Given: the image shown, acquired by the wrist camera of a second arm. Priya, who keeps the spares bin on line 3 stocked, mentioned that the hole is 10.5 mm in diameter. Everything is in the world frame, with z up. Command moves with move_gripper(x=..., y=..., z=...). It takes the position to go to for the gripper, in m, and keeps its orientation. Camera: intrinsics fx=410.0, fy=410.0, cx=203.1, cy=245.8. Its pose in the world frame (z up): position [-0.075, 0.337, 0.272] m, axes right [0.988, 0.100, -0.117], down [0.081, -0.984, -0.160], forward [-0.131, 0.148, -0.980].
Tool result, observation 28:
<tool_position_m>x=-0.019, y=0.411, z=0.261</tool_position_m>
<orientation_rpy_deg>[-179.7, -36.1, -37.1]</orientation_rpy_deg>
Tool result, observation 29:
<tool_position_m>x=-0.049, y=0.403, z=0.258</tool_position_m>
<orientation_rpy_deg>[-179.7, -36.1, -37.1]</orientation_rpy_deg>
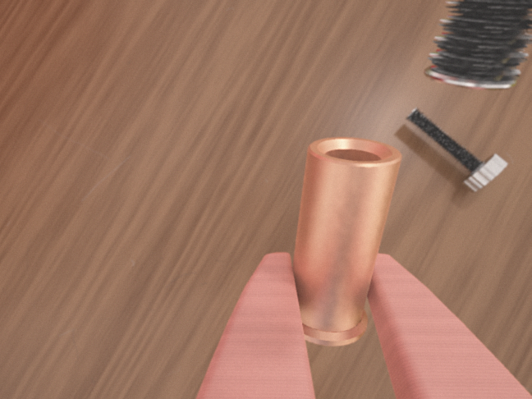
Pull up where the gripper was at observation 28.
x=-0.019, y=0.411, z=0.261
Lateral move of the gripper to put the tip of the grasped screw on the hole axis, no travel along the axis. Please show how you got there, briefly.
Now at x=-0.049, y=0.403, z=0.258
Move by x=-0.006, y=0.015, z=-0.019
x: -0.049 - 0.006 = -0.055
y: 0.403 + 0.015 = 0.418
z: 0.258 - 0.019 = 0.239
Answer: move_gripper(x=-0.055, y=0.418, z=0.239)
